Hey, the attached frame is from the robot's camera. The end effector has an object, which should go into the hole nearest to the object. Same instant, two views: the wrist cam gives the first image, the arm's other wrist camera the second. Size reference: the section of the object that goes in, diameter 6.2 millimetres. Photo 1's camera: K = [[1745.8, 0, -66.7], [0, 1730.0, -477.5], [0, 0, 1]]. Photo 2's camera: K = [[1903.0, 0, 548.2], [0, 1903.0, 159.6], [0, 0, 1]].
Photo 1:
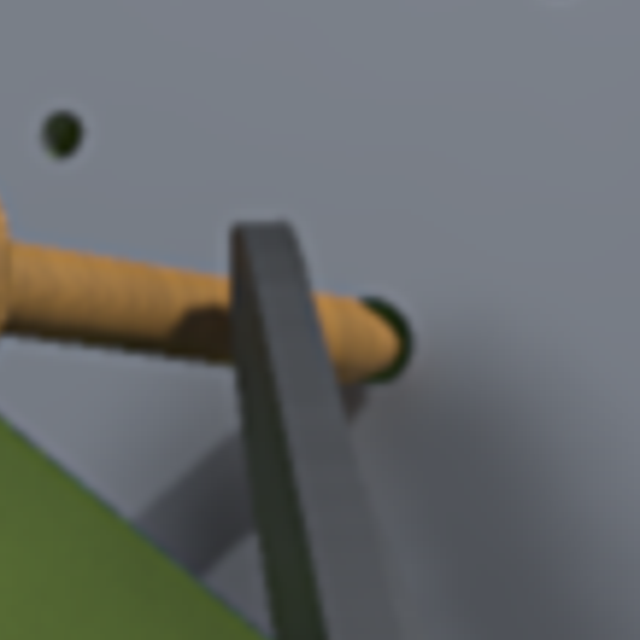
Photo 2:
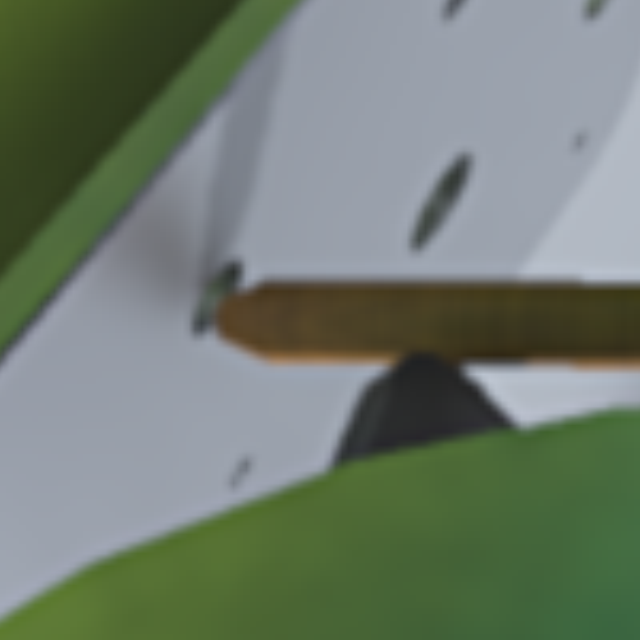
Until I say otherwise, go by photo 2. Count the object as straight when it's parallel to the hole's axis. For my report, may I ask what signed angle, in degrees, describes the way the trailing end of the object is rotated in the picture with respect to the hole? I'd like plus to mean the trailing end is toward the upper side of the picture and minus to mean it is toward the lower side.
+27°

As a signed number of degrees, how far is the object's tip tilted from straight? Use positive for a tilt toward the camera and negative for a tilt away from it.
-8°

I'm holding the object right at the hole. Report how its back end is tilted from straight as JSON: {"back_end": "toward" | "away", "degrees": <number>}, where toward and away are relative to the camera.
{"back_end": "toward", "degrees": 8}

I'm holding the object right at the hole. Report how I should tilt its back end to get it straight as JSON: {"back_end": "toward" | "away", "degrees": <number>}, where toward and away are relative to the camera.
{"back_end": "away", "degrees": 8}

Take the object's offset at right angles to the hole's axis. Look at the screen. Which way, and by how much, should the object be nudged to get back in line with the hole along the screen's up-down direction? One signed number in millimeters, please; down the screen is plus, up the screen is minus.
-1 mm

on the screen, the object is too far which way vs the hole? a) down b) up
a
